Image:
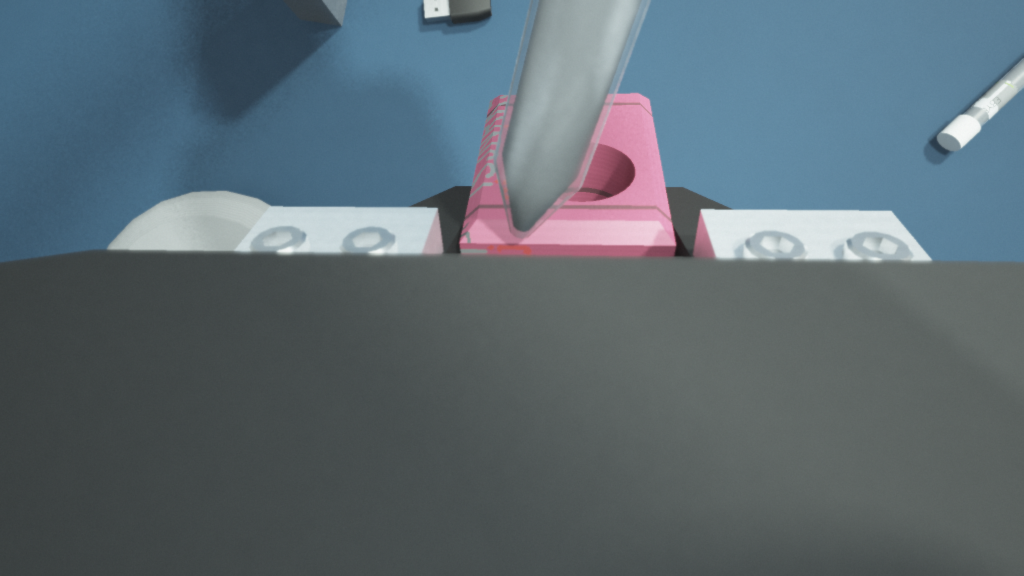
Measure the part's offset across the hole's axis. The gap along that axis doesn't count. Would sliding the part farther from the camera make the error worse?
No
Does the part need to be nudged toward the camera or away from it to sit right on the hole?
Away from it
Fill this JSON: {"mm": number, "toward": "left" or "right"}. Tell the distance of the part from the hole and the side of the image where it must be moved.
{"mm": 7, "toward": "right"}
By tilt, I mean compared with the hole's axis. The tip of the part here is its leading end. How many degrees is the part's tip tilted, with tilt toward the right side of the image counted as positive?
-15°
